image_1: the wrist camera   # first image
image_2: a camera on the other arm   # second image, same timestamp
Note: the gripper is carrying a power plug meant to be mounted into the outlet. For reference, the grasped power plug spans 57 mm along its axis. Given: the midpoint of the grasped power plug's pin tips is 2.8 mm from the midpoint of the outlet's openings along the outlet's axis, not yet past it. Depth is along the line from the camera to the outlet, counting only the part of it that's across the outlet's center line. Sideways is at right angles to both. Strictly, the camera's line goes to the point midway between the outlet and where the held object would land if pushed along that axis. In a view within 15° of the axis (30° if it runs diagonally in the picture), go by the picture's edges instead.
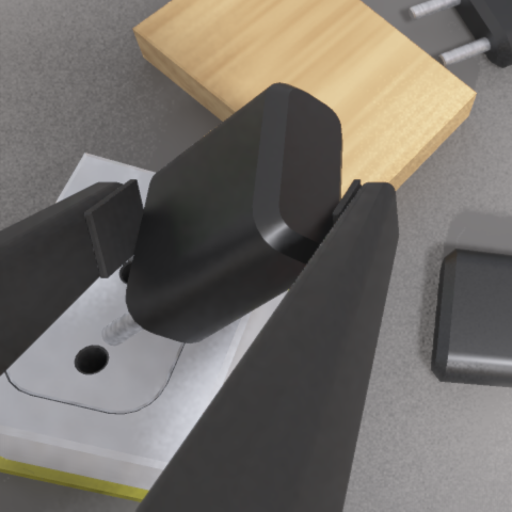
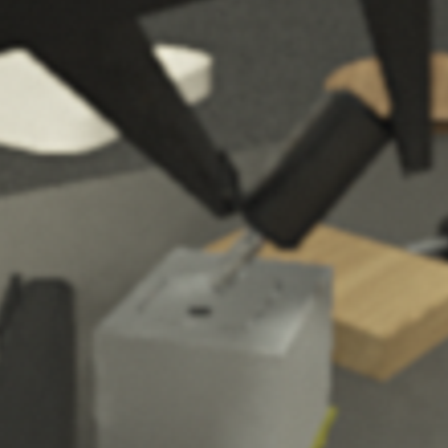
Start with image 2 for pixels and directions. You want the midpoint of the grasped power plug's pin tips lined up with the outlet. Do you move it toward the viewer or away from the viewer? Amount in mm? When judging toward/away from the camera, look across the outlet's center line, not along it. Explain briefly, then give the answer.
Image 2: tip at (217, 281), outlet at (211, 297)
Image 1: tip at (121, 293), outlet at (114, 314)
Let g be the gap along the axis, d the offset away from image 2's camera, and s the offset to the right in image 2
s ≈ 1.3 mm
In image 2 it looks 3.9 mm out along the axis: 0.93 g + 0.37 d = 3.9
In image 1 it looks 3.1 mm out along the axis: 0.39 g + 0.78 d - 0.49 s = 3.1
Solving: g = 2.9 mm, d = 3.4 mm
=> 3.4 mm toward
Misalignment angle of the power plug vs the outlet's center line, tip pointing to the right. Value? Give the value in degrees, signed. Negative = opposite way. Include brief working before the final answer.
Tip at (217, 281)
50 mm back along its center line: (349, 125)
If it were straight, that would be at (218, 81)
The difference has a component of 133.6 px to the right
At about 4.23 px/mm, that's 133.6 / 4.23 = 31.6 mm
Its tail end leans asin(31.6 / 50) = 39° that way, so its tip points to the left
=> -39
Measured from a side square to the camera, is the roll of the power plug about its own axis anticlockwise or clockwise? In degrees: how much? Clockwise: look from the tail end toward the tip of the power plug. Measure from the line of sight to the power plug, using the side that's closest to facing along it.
6 degrees anticlockwise
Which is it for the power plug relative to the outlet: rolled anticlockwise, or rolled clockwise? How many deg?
12 degrees anticlockwise
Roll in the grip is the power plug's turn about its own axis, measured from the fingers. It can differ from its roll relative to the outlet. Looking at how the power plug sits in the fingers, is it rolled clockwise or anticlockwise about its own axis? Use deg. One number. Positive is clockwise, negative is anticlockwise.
-13
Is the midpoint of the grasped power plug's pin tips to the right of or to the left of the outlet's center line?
right
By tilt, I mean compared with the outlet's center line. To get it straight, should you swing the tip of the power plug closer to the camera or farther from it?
farther
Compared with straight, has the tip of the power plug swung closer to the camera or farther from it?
closer
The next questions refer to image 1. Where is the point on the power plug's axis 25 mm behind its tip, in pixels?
(198, 241)
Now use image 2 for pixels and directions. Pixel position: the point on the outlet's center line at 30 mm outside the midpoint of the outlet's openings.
(212, 180)
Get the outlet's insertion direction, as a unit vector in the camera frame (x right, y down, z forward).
[0.00, 0.92, 0.38]
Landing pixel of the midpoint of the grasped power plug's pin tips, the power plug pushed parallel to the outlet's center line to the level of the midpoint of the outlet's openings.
(217, 292)
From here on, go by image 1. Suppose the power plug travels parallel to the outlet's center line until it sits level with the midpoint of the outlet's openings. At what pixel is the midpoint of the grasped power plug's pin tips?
(123, 298)
